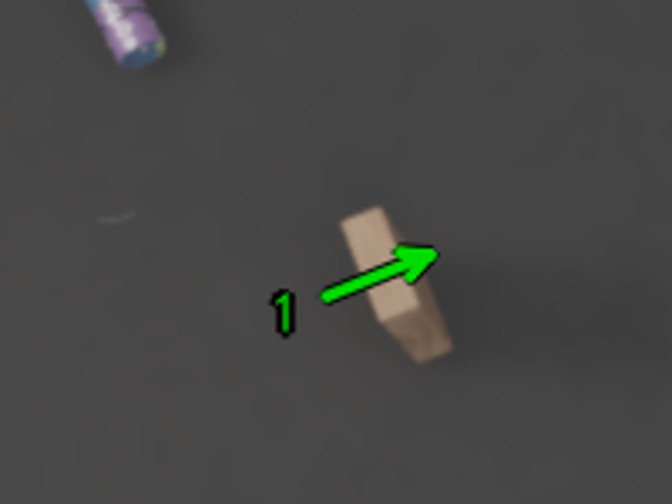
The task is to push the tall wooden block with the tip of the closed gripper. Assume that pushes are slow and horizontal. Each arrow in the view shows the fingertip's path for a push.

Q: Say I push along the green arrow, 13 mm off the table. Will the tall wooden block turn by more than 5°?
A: Yes.
